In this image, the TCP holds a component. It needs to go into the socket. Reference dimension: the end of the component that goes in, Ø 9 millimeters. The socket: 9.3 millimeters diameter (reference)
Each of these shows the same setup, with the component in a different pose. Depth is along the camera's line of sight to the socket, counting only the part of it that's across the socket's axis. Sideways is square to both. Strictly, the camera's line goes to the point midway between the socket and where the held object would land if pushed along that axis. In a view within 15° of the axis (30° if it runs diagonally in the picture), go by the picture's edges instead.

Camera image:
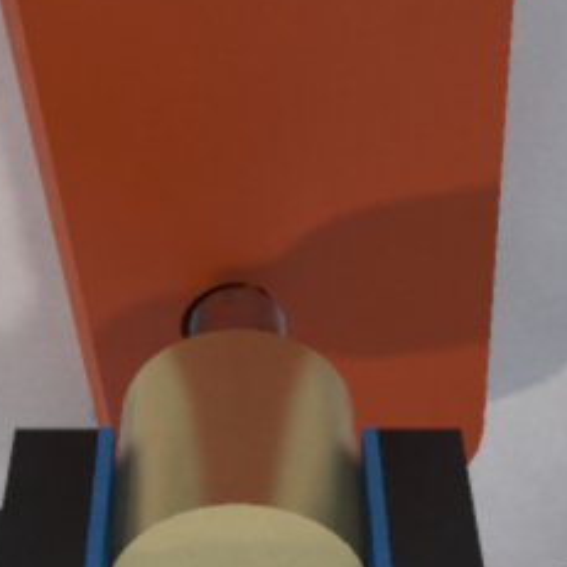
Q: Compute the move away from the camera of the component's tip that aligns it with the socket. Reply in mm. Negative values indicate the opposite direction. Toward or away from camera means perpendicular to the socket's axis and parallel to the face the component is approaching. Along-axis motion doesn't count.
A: 1.6
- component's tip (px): (238, 325)
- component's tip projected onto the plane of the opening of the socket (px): (229, 304)
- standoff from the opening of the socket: 2.9 mm

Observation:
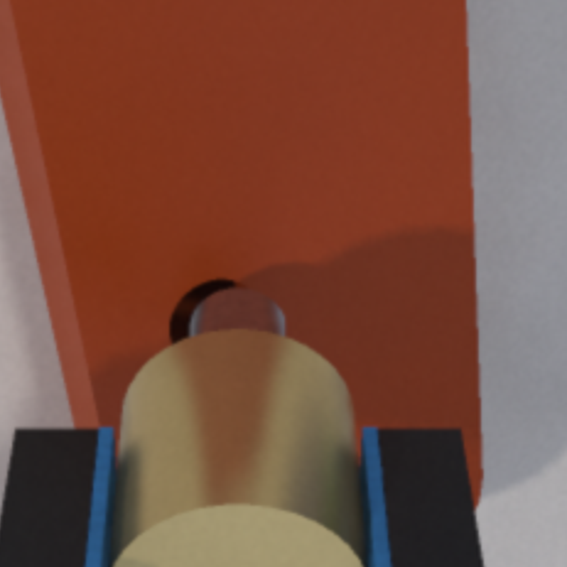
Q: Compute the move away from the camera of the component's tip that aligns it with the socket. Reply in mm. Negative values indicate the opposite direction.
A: 1.0
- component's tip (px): (238, 325)
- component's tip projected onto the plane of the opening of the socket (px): (223, 305)
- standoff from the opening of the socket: 4.2 mm

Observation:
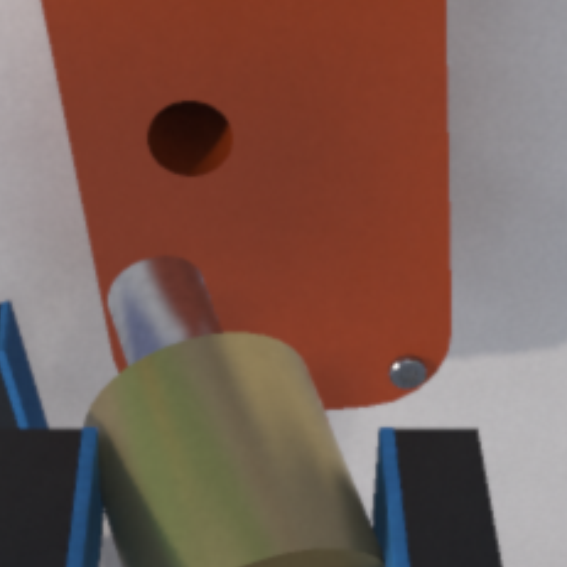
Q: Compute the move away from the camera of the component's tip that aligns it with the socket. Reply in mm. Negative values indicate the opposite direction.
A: 3.3
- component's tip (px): (154, 288)
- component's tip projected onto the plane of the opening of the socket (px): (166, 110)
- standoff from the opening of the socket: 32.7 mm

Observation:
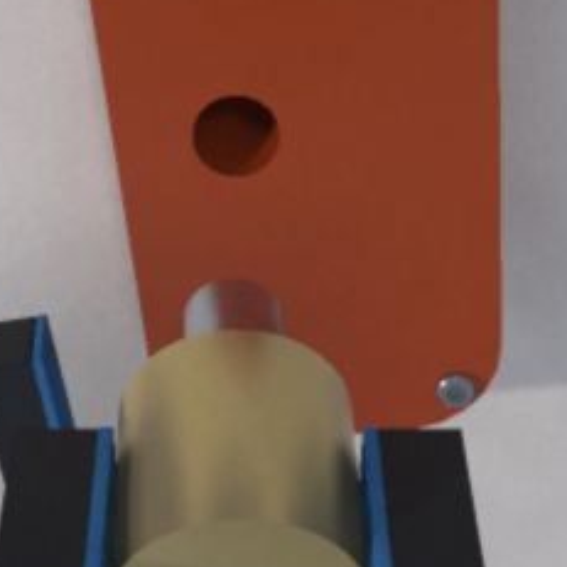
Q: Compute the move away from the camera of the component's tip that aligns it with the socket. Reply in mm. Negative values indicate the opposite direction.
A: -5.3
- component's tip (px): (232, 314)
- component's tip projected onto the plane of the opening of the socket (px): (233, 182)
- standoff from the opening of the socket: 27.7 mm
